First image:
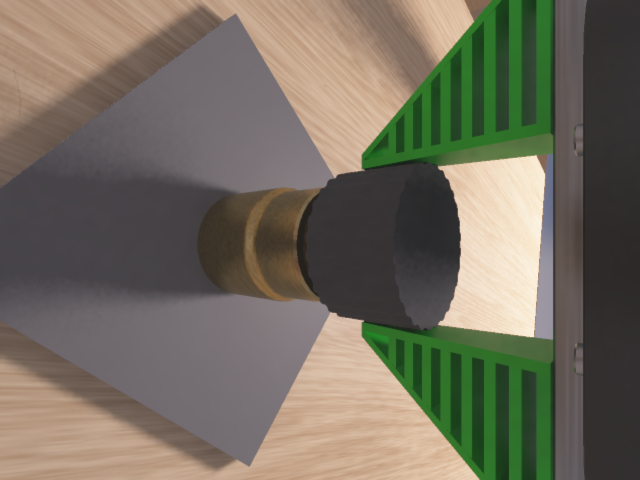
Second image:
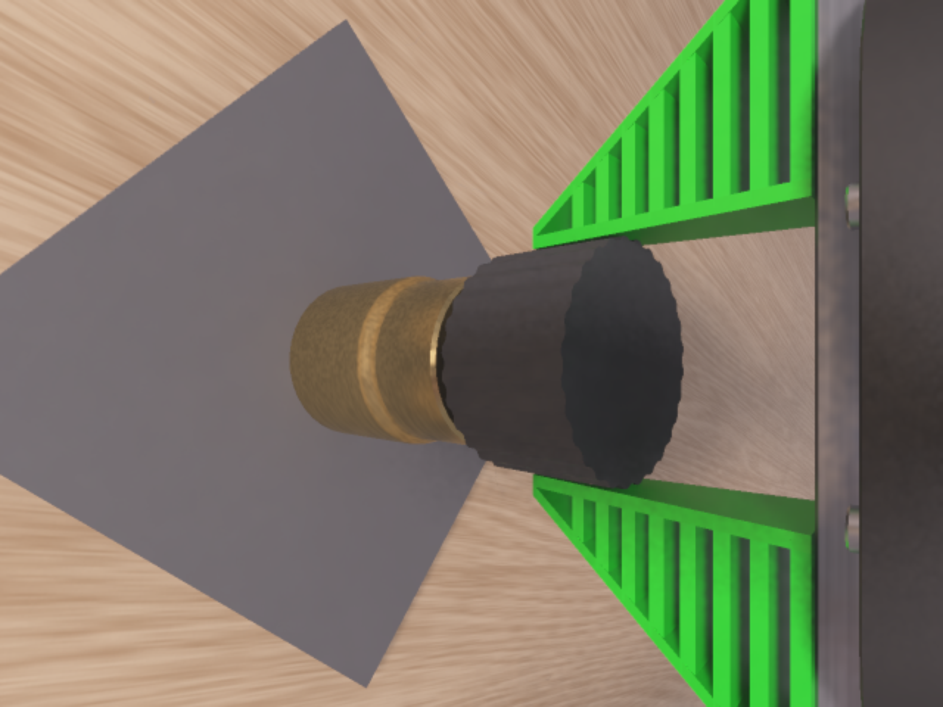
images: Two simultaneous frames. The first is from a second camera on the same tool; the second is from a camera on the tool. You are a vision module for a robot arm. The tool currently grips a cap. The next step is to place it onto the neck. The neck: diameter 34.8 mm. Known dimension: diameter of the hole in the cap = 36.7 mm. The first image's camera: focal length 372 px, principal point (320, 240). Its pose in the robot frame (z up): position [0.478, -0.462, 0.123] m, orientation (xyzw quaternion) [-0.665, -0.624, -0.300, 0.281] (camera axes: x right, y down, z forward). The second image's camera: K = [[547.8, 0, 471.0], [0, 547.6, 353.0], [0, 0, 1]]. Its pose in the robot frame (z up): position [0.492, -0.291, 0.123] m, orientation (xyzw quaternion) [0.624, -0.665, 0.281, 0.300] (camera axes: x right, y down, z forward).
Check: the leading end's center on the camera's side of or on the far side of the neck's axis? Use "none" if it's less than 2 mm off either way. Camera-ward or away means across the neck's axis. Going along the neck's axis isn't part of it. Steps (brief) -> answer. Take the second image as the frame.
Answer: The second image: leading end at (518, 361), neck at (494, 360)
The first image: leading end at (352, 245), neck at (336, 244)
Let g be the gap along the axis, d the offset away from the second image's camera, and s the offset downward in the second image
s ≈ 0.0 mm
In the second image it looks 4.7 mm out along the axis: 0.78 g + 0.63 d = 4.7
In the first image it looks 4.7 mm out along the axis: 0.78 g - 0.63 d = 4.7
Solving: g = 6.0 mm, d = 0.0 mm
=> none
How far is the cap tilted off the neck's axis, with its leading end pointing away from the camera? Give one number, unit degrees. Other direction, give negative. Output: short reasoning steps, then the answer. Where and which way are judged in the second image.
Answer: Leading end at (518, 361)
20 mm back along its center line: (611, 362)
If it were straight, that would be at (613, 362)
The difference has a component of 2.2 px towards the camera
At about 2.77 px/mm, that's 2.2 / 2.77 = 0.8 mm
Its tail end leans asin(0.8 / 20) = 2° that way, so its leading end points away from the camera
=> 2
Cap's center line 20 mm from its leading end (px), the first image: (418, 245)
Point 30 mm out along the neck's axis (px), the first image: (431, 246)
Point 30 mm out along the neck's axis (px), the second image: (635, 362)
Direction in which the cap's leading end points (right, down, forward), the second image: [-0.72, 0.00, 0.69]
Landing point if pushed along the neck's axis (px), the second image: (494, 360)
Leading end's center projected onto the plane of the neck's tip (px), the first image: (336, 244)
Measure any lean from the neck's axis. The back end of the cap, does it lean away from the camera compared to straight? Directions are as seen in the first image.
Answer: Yes
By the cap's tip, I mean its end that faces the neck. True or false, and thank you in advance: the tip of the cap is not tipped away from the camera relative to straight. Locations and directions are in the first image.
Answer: True
